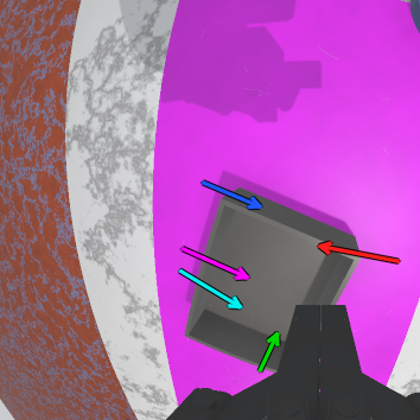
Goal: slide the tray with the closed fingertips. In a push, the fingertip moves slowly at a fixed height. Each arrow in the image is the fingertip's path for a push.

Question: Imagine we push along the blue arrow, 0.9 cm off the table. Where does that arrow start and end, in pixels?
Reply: From [203, 182] to [259, 206]

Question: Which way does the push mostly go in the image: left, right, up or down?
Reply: right

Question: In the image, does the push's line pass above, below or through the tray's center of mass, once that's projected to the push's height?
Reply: Above it

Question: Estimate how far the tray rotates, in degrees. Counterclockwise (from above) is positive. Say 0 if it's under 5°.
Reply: -24
